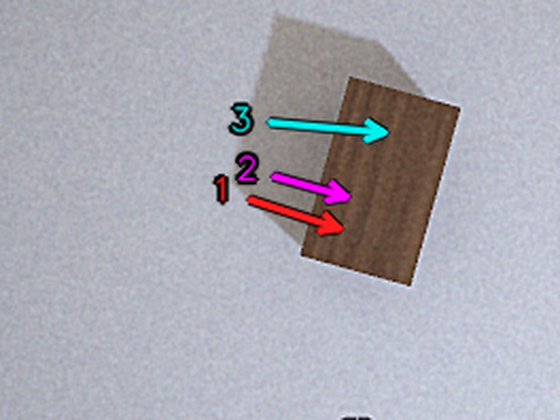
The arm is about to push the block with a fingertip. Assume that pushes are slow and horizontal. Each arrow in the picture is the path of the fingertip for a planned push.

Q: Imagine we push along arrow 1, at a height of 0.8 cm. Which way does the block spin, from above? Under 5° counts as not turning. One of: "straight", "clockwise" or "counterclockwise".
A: counterclockwise

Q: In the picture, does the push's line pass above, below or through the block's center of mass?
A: Below it

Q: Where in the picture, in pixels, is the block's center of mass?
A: (378, 184)

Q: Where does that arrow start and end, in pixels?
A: From (250, 199) to (338, 228)
